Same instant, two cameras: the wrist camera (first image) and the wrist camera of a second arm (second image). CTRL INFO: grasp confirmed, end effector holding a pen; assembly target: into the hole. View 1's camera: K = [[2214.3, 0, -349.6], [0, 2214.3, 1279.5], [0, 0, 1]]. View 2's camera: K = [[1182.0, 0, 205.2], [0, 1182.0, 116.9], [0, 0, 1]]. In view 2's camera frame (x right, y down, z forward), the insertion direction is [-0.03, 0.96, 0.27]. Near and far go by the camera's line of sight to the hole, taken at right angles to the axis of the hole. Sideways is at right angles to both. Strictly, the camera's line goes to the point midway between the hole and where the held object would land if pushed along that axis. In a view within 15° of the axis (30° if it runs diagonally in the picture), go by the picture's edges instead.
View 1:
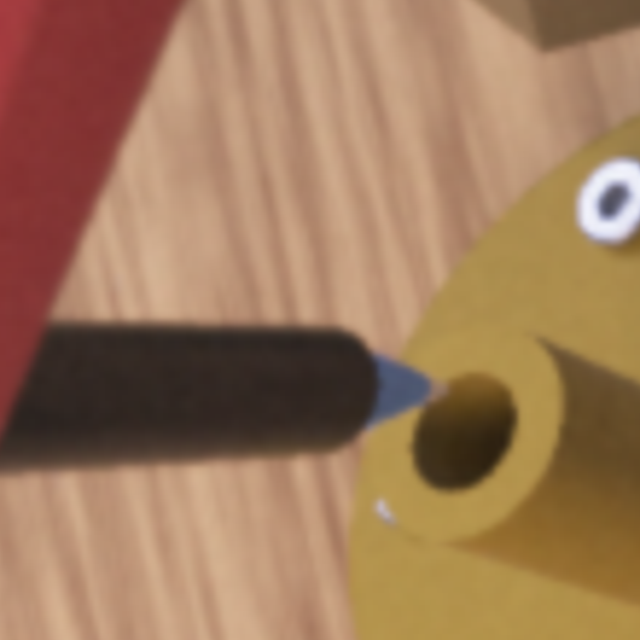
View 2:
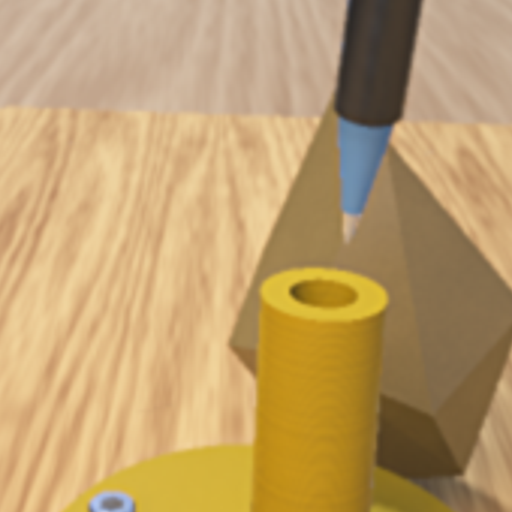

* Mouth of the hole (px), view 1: x=463, y=433
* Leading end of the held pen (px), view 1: x=442, y=389
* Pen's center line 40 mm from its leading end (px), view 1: x=141, y=395
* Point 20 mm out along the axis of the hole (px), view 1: x=301, y=371
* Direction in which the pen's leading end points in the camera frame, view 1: [0.67, -0.28, 0.68]
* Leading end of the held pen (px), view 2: x=347, y=241
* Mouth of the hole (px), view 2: x=323, y=293
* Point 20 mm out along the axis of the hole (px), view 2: x=334, y=131
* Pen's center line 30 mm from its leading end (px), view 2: x=383, y=10
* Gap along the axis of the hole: 6.5 mm
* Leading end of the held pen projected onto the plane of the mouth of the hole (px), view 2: x=344, y=292
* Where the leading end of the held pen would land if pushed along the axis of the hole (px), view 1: x=492, y=408

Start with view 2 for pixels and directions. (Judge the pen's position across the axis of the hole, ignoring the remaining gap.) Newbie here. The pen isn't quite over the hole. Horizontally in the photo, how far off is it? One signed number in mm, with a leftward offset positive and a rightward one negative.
-2.4 mm

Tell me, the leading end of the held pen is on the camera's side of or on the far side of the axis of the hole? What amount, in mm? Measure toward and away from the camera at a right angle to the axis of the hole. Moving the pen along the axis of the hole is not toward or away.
Far side, 0.7 mm

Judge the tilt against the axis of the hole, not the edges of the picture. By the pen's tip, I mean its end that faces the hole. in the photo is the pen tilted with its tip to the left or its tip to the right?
left

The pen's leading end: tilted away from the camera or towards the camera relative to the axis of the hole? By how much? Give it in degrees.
Away, 15 degrees

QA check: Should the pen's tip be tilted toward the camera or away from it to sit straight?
The tip should be tilted 15° toward the camera.
